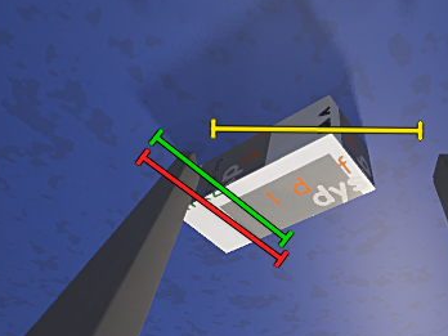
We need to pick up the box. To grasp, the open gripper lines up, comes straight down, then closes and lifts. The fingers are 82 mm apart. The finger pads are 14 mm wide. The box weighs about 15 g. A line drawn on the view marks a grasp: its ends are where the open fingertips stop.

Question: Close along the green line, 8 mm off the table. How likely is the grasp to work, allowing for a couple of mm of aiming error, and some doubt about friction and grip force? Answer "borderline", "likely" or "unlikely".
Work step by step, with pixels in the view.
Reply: Open fingertips: (156, 137) and (286, 238)
Way in: clear.
The fingers overlap it by 17 mm from their tips.
Width at the pads: 32 mm
Once gripped, the pads press on it head-on.
Weight: about 15 g
Center of mass: (275, 177), 27 mm horizontally from the middle of where it's gripped
The pads can hold that.
Answer: likely
